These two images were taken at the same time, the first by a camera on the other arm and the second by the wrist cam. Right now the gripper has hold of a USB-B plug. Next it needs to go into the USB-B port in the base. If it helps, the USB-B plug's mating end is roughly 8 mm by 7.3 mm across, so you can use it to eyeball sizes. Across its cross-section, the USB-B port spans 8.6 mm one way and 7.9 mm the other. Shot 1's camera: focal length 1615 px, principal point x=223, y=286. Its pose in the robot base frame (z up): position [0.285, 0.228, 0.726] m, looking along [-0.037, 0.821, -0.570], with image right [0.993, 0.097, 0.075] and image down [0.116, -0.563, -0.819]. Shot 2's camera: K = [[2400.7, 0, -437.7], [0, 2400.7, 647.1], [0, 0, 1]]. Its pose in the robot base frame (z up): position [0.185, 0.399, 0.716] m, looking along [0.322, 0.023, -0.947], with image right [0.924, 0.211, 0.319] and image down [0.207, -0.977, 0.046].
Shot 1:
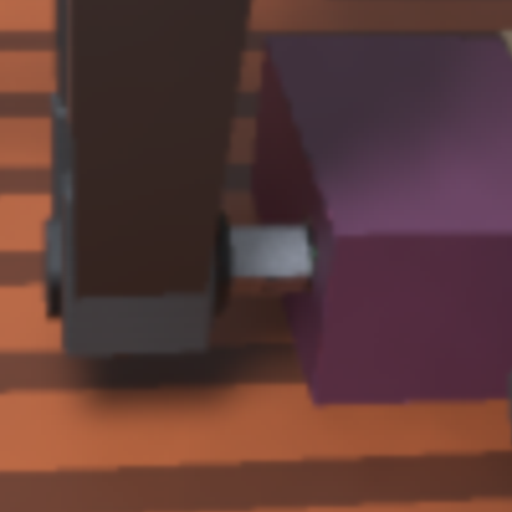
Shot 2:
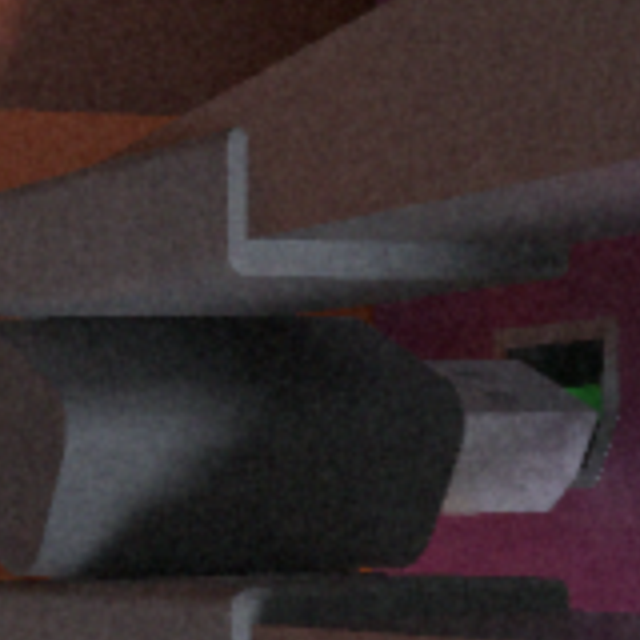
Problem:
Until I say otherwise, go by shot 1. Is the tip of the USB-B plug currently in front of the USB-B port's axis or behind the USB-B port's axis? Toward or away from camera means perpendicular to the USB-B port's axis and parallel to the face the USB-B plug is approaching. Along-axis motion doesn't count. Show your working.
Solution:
Shot 1: tip at x=304, y=261, USB-B port at x=307, y=254
Shot 2: tip at x=542, y=438, USB-B port at x=553, y=406
Let g be the gap along the axis, d the offset away from shot 1's camera, and s the offset downward in shot 1
s ≈ 1.1 mm
In shot 1 it looks 0.5 mm out along the axis: 0.98 g + 0.21 d = 0.5
In shot 2 it looks 2.0 mm across the axis (down is positive): -0.8 d + 0.6 s = 2.0
Solving: g = 0.9 mm, d = -1.7 mm
Answer: In front
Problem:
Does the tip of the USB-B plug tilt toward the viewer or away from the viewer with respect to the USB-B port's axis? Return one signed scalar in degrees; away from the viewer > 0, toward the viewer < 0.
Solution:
0
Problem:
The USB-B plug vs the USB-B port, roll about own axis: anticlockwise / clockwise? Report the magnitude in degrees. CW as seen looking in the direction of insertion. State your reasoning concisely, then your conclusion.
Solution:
Across its tip, its midline runs from x=301, y=240 to x=307, y=283
Matched to the USB-B port, that would run from x=299, y=248 to x=309, y=275
So it's rolled about 27° clockwise
Answer: 27° clockwise
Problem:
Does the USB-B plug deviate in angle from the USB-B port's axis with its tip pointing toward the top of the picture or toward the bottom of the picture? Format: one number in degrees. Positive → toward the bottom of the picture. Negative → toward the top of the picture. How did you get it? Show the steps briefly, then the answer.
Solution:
Tip at x=304, y=261
30 mm back along its center line: x=102, y=267
If it were straight, that would be at x=102, y=265
The difference has a component of 2.1 px toward the bottom of the picture
At about 6.87 px/mm, that's 2.1 / 6.87 = 0.3 mm
Its tail end leans asin(0.3 / 30) = 1° that way, so its tip points toward the top of the picture
Answer: -1
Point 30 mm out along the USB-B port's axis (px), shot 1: x=107, y=257
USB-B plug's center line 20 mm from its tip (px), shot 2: x=268, y=443
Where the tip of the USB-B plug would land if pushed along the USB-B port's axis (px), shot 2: x=553, y=438
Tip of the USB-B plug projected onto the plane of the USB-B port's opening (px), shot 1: x=310, y=261
